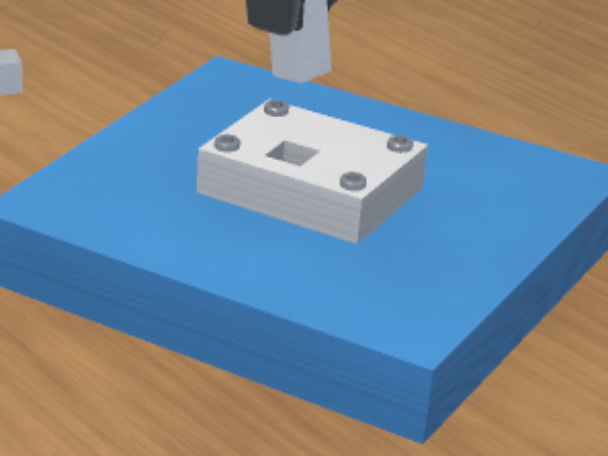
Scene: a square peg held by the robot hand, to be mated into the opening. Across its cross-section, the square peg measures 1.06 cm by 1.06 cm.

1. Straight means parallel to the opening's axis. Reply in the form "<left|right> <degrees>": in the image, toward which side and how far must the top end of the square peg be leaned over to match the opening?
right 9

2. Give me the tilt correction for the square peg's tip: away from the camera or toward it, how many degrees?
Away from the camera, 5°

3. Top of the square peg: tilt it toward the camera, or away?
Toward

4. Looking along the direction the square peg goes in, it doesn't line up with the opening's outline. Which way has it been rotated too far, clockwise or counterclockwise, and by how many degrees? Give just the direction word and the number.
clockwise 17

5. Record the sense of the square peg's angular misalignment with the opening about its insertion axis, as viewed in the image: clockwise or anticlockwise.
clockwise

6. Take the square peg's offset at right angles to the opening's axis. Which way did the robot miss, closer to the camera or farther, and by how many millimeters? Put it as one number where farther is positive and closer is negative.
+5.5 mm

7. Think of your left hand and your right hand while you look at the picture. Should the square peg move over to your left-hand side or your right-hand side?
It should move over to the left-hand side.

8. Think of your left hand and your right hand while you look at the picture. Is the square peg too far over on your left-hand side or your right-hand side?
It's too far over on the right-hand side.
